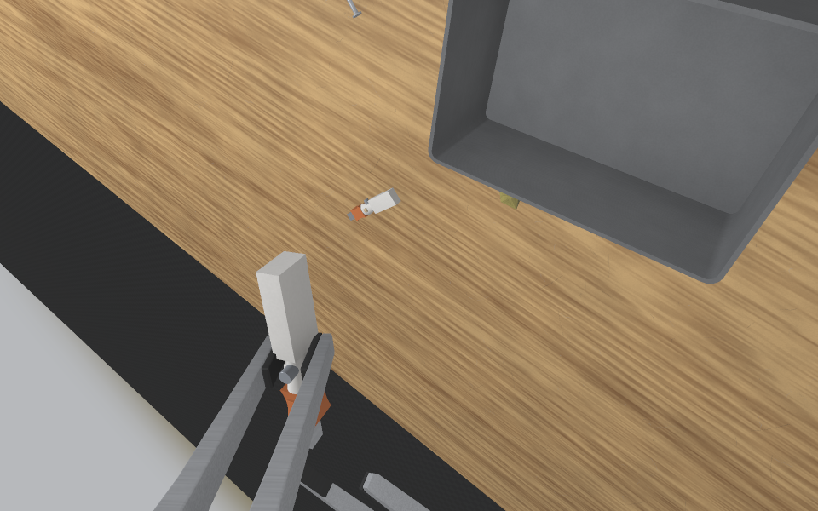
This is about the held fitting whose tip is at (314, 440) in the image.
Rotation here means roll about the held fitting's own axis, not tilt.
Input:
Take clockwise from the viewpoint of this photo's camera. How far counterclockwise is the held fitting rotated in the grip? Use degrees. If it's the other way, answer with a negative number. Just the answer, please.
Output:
-18

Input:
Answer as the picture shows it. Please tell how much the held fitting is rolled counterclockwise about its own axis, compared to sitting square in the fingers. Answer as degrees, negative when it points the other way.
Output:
-18

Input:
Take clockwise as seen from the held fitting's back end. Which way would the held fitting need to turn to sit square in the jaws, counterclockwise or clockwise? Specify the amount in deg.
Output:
Counterclockwise, 18 degrees
